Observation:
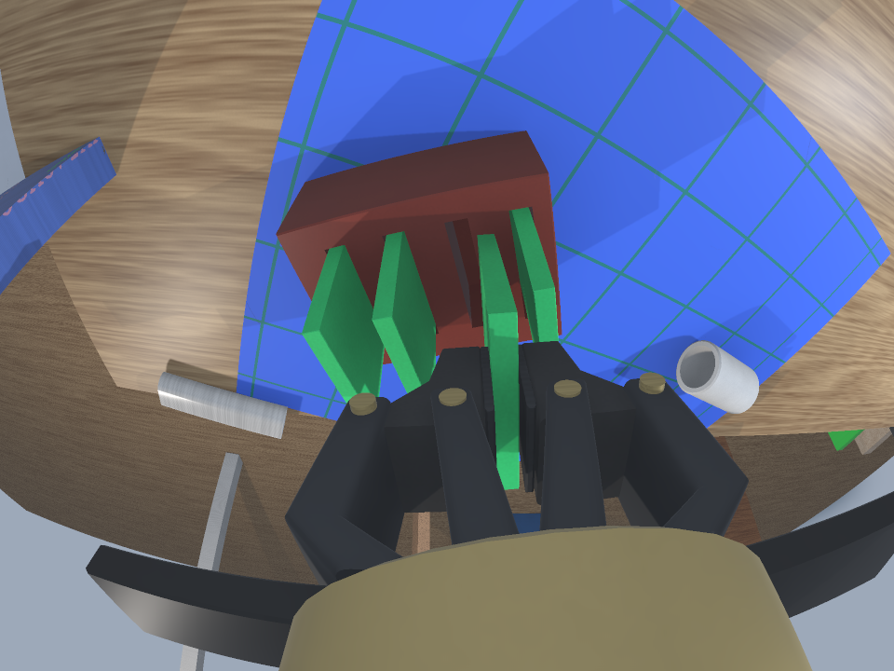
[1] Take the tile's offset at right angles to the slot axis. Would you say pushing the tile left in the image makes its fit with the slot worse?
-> No

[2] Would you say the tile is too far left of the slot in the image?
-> No

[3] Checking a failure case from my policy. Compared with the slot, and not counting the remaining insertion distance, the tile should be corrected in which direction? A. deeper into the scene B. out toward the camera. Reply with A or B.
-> B

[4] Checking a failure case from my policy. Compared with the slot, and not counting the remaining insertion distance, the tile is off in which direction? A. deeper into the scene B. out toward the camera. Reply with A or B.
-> A

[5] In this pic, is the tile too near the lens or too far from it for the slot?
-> Too far

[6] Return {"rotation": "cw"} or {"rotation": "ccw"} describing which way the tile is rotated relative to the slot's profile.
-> {"rotation": "cw"}

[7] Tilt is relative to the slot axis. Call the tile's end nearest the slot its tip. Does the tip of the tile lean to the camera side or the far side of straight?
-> It leans to the far side, by 19°.
